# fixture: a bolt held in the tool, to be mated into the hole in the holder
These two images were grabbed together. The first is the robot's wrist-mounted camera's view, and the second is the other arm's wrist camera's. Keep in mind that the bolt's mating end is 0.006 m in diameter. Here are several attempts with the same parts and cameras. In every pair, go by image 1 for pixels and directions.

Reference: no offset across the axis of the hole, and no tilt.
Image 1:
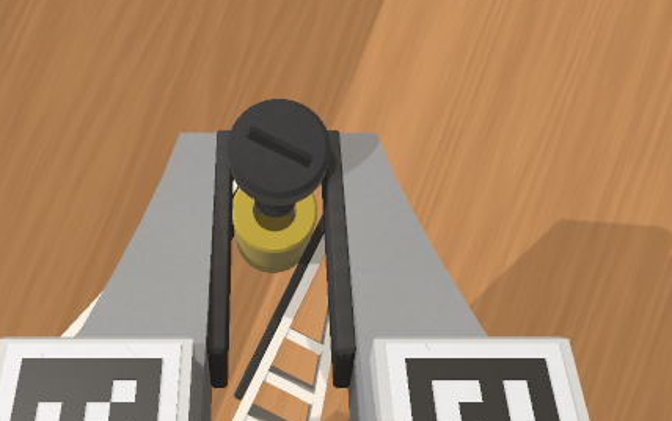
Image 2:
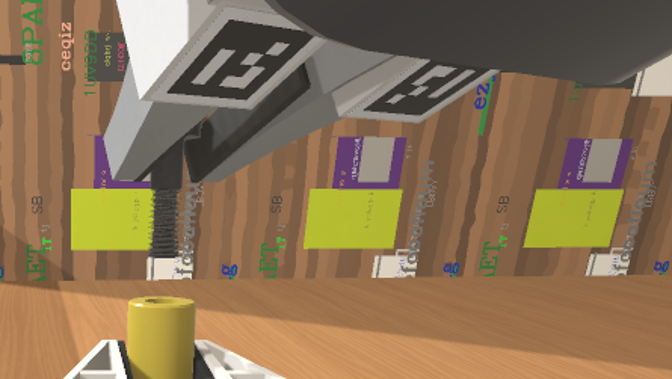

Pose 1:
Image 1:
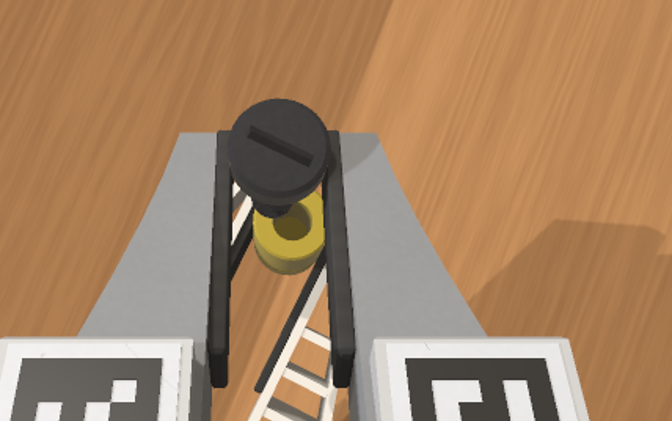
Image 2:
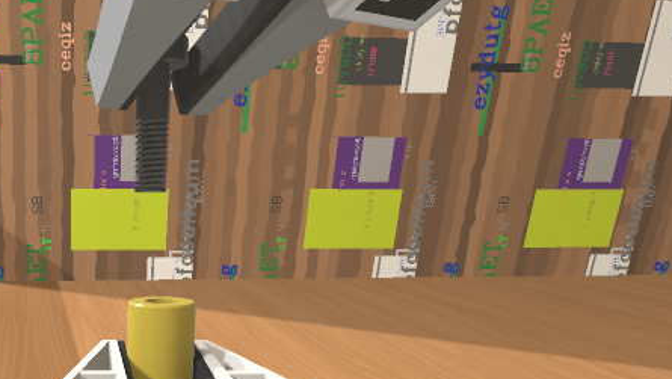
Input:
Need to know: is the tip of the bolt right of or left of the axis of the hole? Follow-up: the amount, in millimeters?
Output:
Left, 3.5 mm

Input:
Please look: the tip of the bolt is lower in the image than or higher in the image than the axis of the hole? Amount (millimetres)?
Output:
Lower, 0.3 mm

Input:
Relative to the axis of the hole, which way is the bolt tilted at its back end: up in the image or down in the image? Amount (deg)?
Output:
Up, 2°

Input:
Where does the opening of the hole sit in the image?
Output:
[292, 220]

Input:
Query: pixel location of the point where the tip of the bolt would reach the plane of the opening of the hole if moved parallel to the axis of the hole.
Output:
[270, 222]

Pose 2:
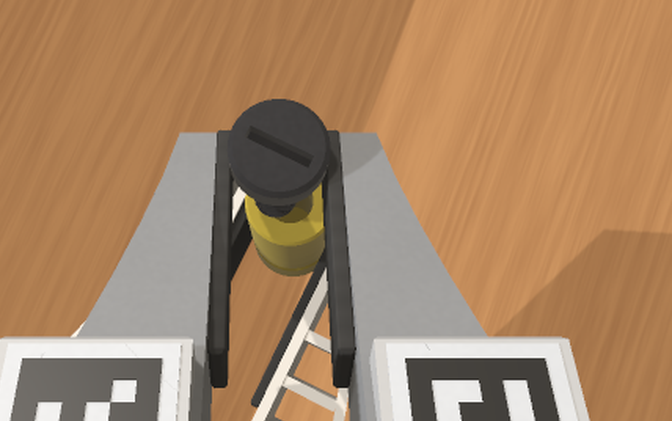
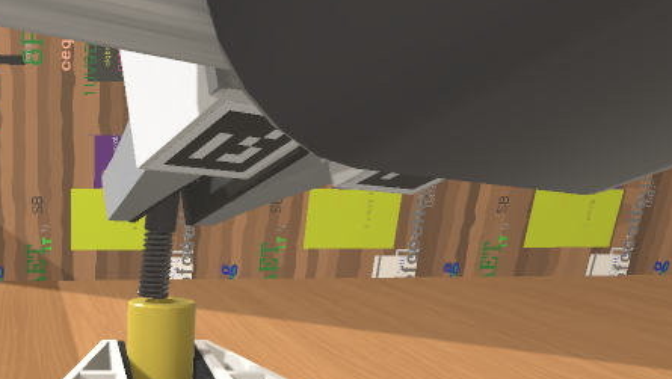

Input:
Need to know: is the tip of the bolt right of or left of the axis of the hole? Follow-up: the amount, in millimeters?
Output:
Left, 1.9 mm

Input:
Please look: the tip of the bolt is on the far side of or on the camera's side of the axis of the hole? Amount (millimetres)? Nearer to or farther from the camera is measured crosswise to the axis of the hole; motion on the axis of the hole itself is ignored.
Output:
Far side, 0.4 mm

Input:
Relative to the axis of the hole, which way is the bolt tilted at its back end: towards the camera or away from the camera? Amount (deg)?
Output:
Towards, 4°

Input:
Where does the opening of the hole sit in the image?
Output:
[290, 200]

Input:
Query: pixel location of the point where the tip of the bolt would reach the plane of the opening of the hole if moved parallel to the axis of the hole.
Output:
[275, 199]

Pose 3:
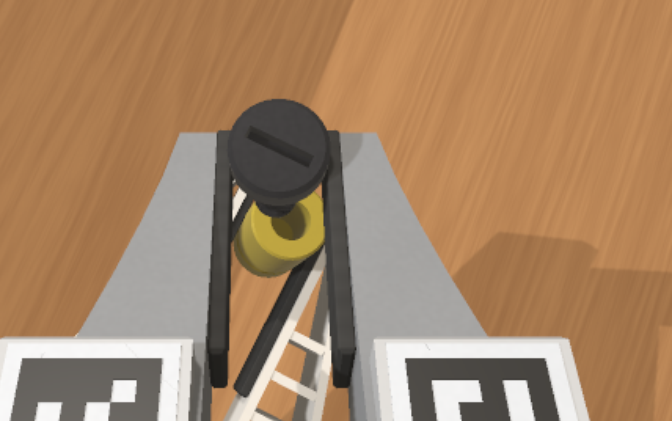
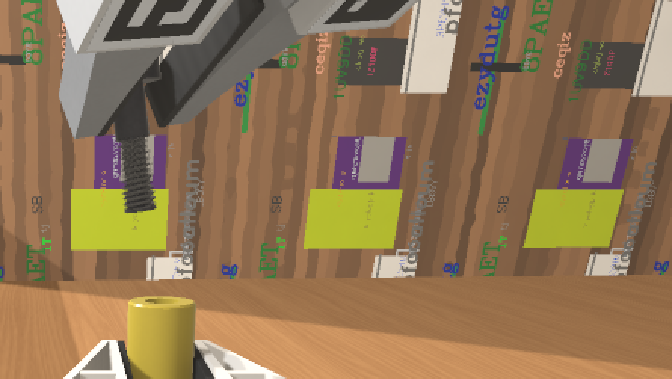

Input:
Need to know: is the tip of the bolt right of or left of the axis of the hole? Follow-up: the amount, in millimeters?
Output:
Left, 5.4 mm

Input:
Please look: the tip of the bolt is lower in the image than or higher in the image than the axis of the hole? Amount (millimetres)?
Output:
Lower, 0.2 mm

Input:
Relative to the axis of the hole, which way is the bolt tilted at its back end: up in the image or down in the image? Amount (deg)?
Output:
0°

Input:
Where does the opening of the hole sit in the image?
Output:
[290, 220]

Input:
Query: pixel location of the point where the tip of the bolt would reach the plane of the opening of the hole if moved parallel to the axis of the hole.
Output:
[257, 220]

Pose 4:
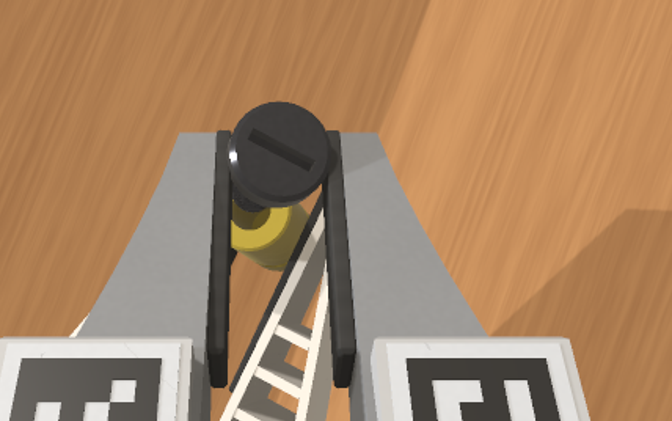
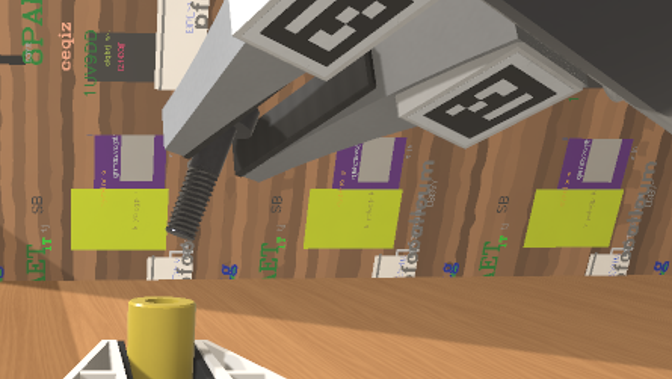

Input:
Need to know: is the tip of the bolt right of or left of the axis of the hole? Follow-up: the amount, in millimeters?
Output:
Right, 3.2 mm

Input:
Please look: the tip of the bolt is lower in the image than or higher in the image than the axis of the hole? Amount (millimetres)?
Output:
Lower, 0.3 mm

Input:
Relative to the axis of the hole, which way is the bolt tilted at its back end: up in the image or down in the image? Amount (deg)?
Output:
Down, 3°

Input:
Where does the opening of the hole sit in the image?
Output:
[250, 209]

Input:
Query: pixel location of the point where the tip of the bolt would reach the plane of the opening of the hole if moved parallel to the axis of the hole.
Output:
[270, 210]
